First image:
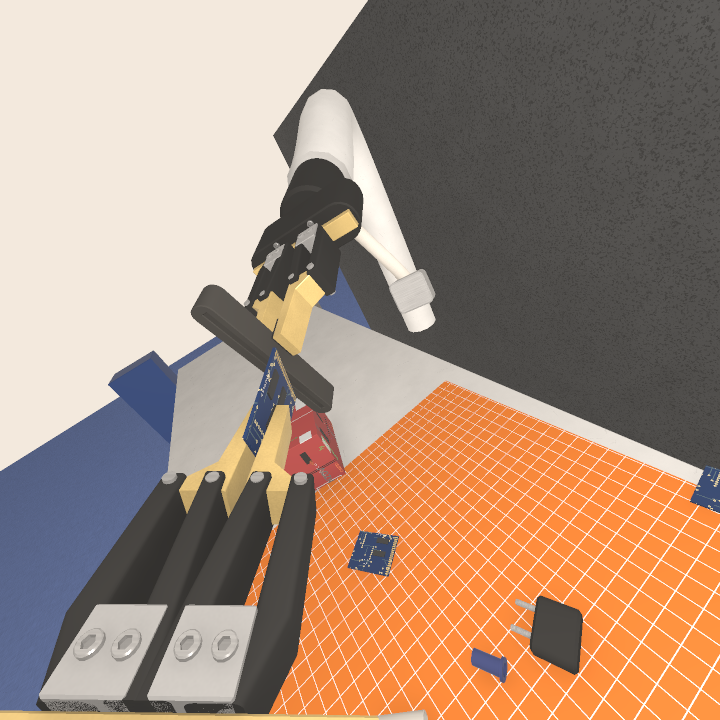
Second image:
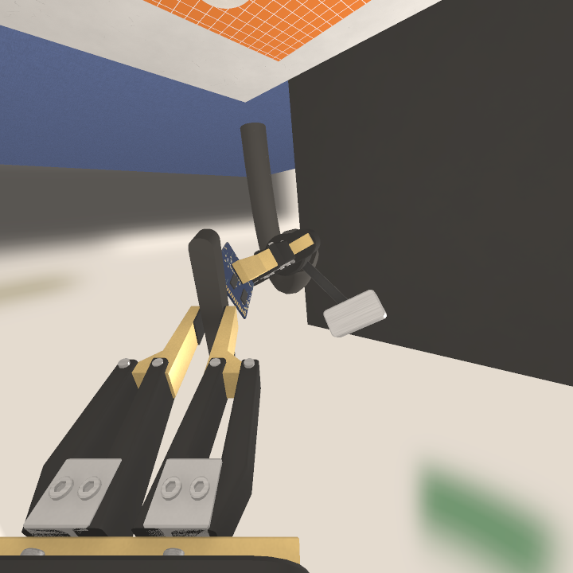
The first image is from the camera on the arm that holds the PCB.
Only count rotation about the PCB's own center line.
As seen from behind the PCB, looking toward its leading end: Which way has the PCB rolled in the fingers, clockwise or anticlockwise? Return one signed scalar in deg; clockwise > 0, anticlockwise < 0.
-6
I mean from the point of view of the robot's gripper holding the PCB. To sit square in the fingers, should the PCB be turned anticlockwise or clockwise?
Clockwise
